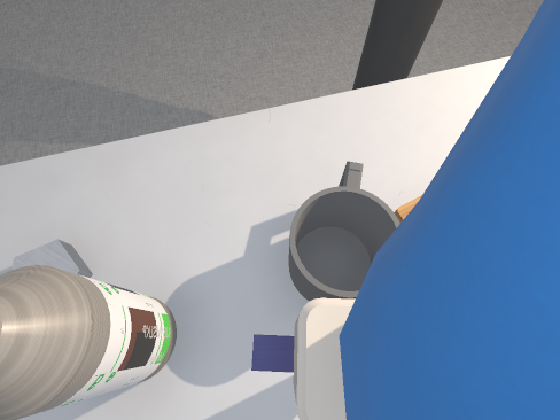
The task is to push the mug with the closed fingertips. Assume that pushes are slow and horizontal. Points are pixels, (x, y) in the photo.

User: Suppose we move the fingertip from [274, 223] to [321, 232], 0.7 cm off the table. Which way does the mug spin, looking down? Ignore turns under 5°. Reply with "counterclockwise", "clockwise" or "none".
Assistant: clockwise
